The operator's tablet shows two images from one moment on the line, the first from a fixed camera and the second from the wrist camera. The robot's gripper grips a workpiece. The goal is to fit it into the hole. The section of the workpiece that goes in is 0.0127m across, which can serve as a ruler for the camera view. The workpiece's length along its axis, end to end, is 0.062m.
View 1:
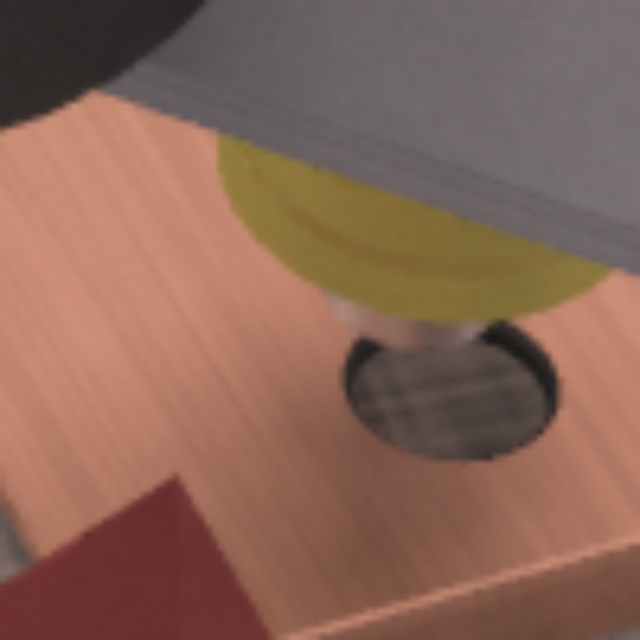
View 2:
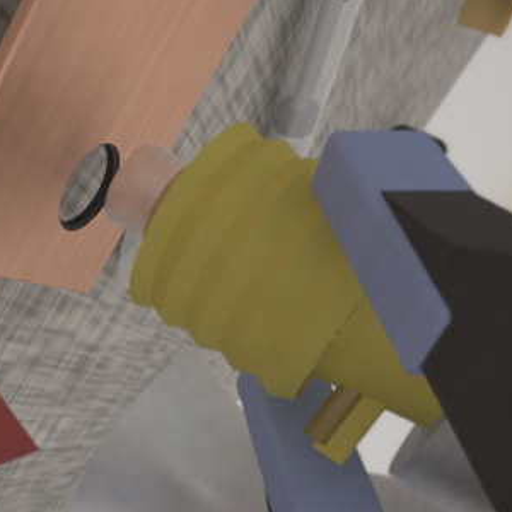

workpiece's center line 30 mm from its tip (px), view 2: (315, 290)

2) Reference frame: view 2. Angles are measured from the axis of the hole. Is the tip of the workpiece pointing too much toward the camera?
Yes
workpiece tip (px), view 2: (130, 182)
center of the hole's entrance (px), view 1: (451, 383)
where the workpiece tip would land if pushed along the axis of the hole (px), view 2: (96, 164)
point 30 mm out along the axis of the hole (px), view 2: (261, 284)
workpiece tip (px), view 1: (410, 286)
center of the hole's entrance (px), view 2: (90, 188)

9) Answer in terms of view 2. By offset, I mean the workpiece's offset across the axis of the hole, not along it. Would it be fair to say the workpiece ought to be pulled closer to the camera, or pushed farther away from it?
pushed

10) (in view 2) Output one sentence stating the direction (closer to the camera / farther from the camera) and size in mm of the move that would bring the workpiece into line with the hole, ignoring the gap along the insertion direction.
Move it 2.0 mm farther from the camera.
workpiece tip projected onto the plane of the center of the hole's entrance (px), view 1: (402, 355)

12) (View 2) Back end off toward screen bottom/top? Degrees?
Toward screen bottom, 1.8°

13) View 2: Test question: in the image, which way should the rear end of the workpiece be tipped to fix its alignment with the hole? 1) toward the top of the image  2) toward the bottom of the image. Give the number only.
1

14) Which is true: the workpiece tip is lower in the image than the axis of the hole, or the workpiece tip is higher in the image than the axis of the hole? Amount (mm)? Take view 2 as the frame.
higher, 3.6 mm

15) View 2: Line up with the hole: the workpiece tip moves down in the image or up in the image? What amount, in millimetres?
down, 3.6 mm
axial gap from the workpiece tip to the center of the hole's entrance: 6.5 mm

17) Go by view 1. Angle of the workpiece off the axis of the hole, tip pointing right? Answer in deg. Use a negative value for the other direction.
-2.5

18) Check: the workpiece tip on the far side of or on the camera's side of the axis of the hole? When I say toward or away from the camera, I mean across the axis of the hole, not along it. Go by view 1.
far side

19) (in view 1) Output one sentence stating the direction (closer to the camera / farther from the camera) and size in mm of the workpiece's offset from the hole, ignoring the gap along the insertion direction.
The workpiece is 2.1 mm farther from the camera.
